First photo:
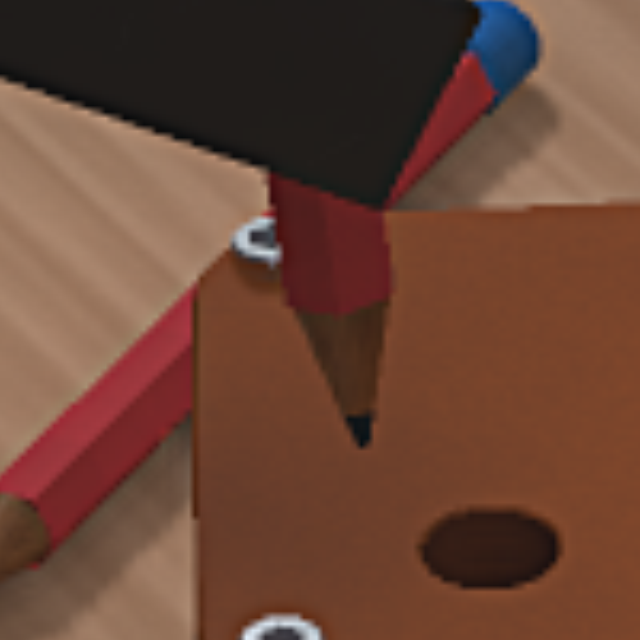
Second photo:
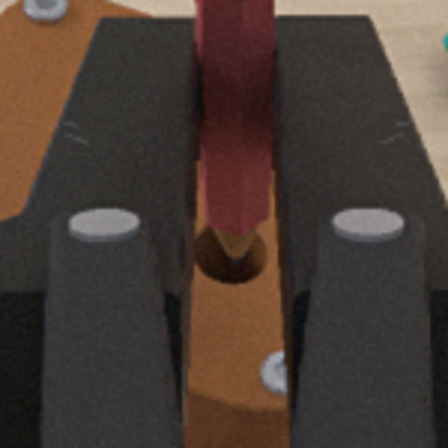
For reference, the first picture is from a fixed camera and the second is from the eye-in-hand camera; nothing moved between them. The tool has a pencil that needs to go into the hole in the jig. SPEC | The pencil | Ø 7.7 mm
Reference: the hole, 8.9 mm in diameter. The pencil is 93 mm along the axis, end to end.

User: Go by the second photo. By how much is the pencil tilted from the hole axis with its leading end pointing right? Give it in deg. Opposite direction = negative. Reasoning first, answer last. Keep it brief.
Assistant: Leading end at [236, 262]
30 mm back along its center line: [235, 105]
If it were straight, that would be at [269, 94]
The difference has a component of 31.6 px left
At about 10.21 px/mm, that's 31.6 / 10.21 = 3.1 mm
Its upper end leans asin(3.1 / 30) = 6° that way, so its leading end points right
=> 6

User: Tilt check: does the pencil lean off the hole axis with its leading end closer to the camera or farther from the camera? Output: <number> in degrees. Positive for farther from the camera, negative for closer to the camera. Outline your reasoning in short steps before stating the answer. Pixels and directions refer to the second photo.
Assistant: Leading end at [236, 262]
30 mm back along its center line: [235, 105]
If it were straight, that would be at [269, 94]
The difference has a component of 16.9 px closer to the camera
At about 7.91 px/mm, that's 16.9 / 7.91 = 2.1 mm
Its upper end leans asin(2.1 / 30) = 4° that way, so its leading end points farther from the camera
=> 4

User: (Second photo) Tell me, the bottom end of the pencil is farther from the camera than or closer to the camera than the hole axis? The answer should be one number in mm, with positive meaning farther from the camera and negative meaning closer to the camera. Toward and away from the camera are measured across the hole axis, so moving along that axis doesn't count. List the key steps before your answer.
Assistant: The second photo: leading end at [236, 262], hole at [230, 251]
The first photo: leading end at [363, 445], hole at [490, 546]
Let g be the gap along the axis, d the offset away from the second photo's camera, and s the offset to the right in the second photo
s ≈ 0.8 mm
In the second photo it looks -1.0 mm out along the axis: 0.56 g + 0.83 d = -1.0
In the first photo it looks 6.8 mm out along the axis: 0.81 g + 0.12 d - 0.58 s = 6.8
Solving: g = 10.2 mm, d = -8.1 mm
=> -8.1
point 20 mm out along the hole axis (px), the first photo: [481, 292]
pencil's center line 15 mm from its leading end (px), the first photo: [332, 240]
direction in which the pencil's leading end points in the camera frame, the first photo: [0.06, 0.86, 0.51]
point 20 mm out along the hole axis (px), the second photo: [250, 150]
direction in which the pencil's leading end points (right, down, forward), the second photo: [0.03, 0.60, 0.80]
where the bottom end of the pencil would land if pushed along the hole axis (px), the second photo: [226, 310]
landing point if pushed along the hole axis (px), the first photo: [369, 572]

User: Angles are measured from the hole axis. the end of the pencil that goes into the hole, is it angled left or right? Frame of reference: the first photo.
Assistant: right

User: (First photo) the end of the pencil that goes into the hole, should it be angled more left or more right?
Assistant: left
